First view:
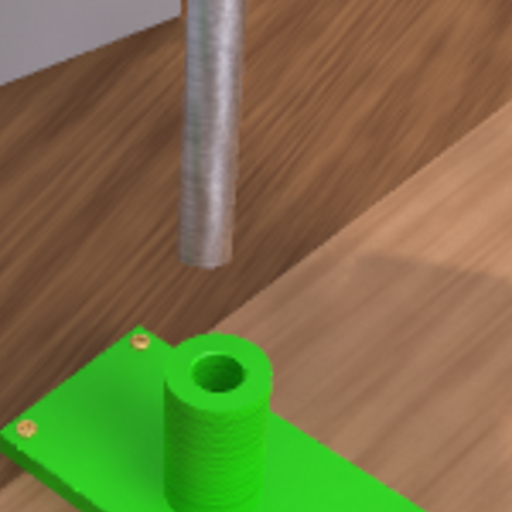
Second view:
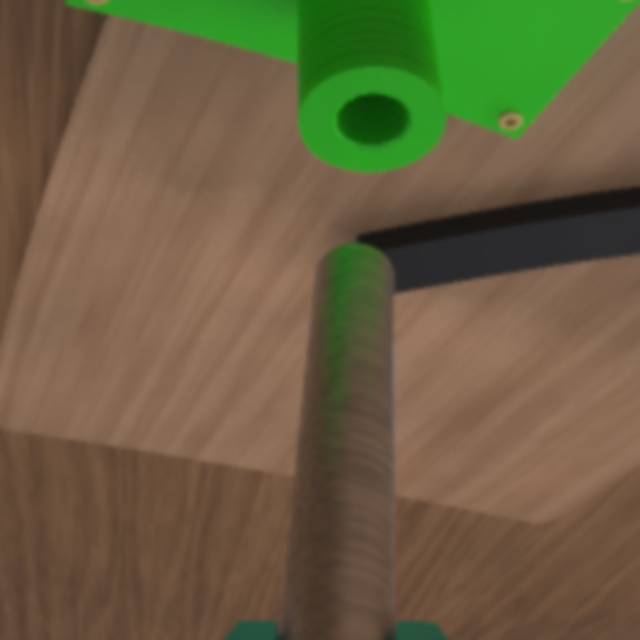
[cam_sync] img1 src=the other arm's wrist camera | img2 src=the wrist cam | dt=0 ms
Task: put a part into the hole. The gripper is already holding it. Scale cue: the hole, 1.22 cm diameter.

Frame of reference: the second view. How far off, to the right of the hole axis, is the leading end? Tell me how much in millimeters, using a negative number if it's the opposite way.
-4.3
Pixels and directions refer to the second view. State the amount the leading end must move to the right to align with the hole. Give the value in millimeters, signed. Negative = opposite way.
4.3
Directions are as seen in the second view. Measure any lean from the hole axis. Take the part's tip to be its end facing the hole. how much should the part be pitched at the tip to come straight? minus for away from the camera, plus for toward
+19°
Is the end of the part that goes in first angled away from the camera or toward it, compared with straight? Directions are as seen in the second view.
away
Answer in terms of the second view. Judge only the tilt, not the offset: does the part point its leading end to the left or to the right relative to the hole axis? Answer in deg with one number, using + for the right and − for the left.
3
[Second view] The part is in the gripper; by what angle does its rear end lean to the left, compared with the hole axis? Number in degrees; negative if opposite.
3
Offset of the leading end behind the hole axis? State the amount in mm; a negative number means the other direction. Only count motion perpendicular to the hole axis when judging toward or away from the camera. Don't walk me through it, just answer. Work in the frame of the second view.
0.3
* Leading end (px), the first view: [203, 256]
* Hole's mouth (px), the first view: [218, 371]
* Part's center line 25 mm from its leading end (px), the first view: [209, 143]
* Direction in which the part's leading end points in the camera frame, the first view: [-0.03, 0.87, 0.50]
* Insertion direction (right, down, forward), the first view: [0.01, 0.66, 0.75]
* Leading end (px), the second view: [354, 277]
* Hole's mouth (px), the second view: [372, 121]
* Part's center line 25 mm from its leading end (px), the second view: [349, 377]
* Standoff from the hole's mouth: 34.7 mm
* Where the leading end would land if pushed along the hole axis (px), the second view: [347, 124]
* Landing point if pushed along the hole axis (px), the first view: [199, 369]
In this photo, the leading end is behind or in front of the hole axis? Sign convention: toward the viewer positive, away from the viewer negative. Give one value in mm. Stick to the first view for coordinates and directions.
-0.5
